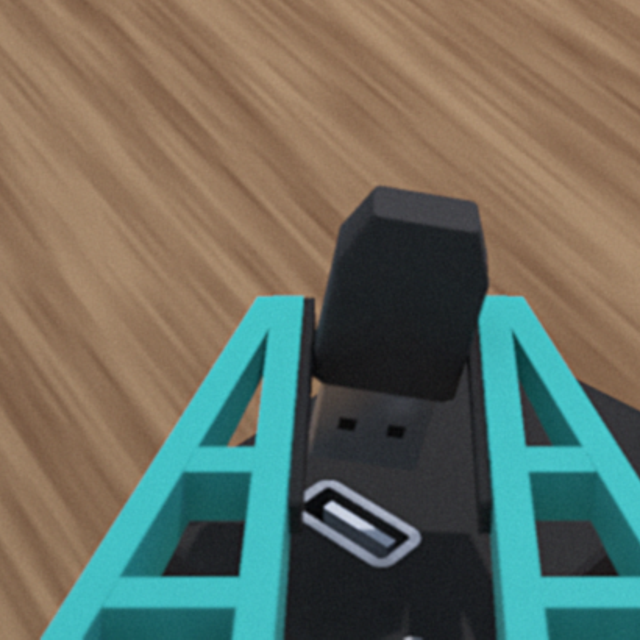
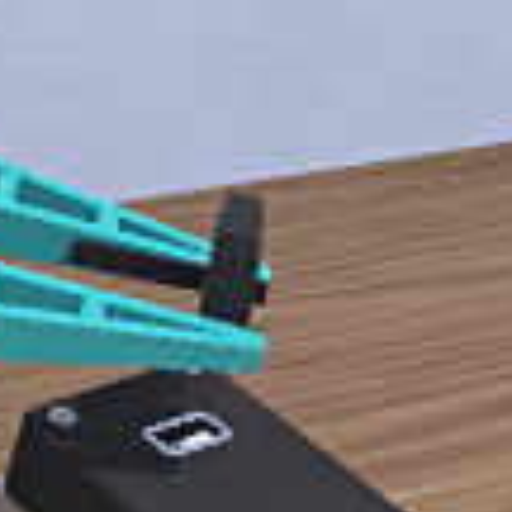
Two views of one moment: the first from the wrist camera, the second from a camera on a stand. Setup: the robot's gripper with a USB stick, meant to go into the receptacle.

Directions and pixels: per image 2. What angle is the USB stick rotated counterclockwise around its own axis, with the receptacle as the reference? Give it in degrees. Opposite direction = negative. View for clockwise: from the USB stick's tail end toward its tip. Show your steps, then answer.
Across its tip, its midline runs from (194, 381) to (222, 386)
Matched to the receptacle, that would run from (198, 376) to (218, 392)
So it's rolled about 41° counterclockwise
So: +41
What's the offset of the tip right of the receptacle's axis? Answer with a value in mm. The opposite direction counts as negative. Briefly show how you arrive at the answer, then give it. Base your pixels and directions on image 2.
Tip at (208, 384), receptacle at (187, 433)
Gap along the axis ≈ 9.9 mm
Pushed straight in, it lands at (191, 436)
Its miss has a component of 4.1 px right
Scale that way ≈ 6.3 px/mm
Offset = 4.1 / 6.3 = 0.7 mm
So: +0.7
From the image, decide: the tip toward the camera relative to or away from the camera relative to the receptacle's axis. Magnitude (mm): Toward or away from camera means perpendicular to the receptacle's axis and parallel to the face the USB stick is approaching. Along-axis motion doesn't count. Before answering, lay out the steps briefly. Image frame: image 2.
Image 2: tip at (208, 384), receptacle at (187, 433)
Image 1: tip at (362, 450), receptacle at (354, 522)
Let g be the gap along the axis, d the offset away from image 2's camera, and s the offset to the right in image 2
s ≈ 0.7 mm
In image 2 it looks 8.3 mm out along the axis: 0.86 g + 0.52 d = 8.3
In image 1 it looks 0.5 mm across the axis (right is positive): -0.99 d + 0.1 s = 0.5
Solving: g = 9.9 mm, d = -0.4 mm
So: toward, 0.4 mm
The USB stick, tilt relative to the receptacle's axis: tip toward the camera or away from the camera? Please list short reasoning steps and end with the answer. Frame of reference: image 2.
Tip at (208, 384)
30 mm back along its center line: (240, 233)
If it were straight, that would be at (262, 222)
The difference has a component of 14.6 px toward the camera
At about 3.01 px/mm, that's 14.6 / 3.01 = 4.9 mm
Its tail end leans asin(4.9 / 30) = 9° that way, so its tip points away from the camera
So: away
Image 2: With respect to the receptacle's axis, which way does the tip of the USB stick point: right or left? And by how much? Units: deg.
right, 5°
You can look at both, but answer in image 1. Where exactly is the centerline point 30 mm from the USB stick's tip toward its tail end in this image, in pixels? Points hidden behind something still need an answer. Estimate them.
(418, 237)
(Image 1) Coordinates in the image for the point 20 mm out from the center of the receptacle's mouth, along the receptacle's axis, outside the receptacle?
(360, 379)
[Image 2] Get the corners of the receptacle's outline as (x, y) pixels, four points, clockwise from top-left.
(149, 433), (203, 415), (226, 433), (172, 452)
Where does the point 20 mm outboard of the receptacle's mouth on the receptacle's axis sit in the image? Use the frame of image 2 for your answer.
(223, 328)
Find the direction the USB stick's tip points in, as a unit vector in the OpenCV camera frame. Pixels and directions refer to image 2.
[-0.18, 0.85, 0.50]
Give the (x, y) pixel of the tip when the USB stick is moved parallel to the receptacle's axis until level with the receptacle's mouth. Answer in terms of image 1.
(358, 518)
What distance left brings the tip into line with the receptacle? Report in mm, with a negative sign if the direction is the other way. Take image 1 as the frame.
+0.5
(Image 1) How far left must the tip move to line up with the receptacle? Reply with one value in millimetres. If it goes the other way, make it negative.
+0.5
